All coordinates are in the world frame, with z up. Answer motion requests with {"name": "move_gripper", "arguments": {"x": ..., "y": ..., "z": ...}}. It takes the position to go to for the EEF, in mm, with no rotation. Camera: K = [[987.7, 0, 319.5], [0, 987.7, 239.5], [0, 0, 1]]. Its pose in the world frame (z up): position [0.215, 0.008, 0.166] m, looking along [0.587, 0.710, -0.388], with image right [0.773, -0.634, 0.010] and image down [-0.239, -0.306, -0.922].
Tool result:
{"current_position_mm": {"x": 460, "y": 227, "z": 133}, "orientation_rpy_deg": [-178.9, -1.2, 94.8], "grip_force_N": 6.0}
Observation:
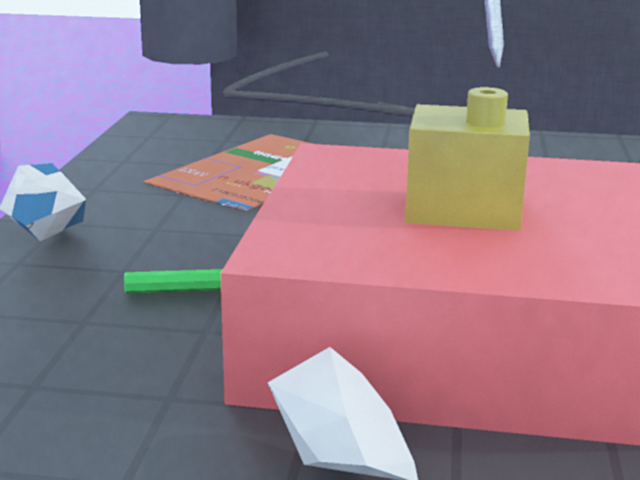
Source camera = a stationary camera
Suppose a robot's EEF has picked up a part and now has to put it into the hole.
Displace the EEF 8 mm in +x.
{"name": "move_gripper", "arguments": {"x": 468, "y": 227, "z": 133}}

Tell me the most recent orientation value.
[-178.9, -1.2, 94.8]
